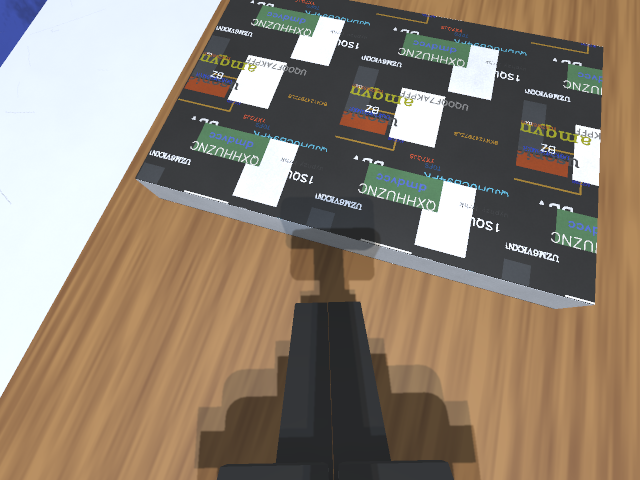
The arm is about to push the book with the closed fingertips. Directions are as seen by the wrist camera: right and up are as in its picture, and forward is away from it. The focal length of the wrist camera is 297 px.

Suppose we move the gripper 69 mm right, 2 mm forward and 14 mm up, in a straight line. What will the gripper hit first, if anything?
The book

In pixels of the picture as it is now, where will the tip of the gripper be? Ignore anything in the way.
[487, 288]

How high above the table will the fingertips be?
14 mm
